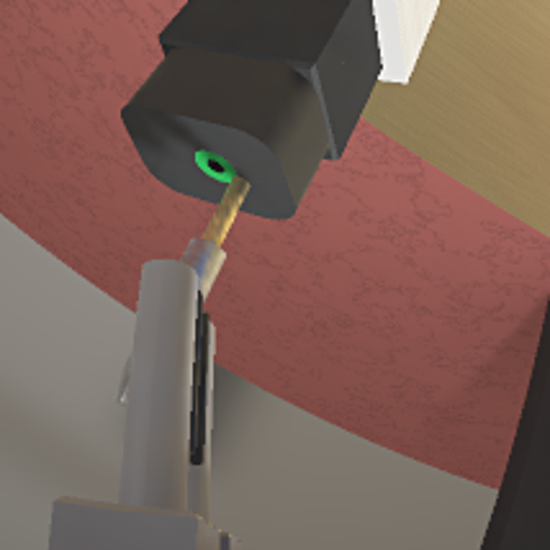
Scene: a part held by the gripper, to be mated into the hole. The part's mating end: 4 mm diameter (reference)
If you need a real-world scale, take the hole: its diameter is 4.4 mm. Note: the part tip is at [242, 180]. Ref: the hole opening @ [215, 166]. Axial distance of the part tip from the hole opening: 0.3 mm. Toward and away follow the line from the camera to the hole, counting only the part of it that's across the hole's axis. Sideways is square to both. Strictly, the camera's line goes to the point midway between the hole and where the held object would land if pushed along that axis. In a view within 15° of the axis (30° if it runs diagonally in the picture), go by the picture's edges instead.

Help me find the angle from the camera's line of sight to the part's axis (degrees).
60
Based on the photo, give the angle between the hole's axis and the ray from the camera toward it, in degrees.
62
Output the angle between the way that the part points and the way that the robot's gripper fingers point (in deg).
20
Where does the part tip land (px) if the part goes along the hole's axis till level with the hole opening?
[242, 179]
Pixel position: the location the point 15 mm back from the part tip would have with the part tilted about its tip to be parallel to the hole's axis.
[208, 235]
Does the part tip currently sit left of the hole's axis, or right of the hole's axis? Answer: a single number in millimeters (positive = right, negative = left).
+6.2
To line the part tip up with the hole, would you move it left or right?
Left
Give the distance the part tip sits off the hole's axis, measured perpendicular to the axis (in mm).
6.3
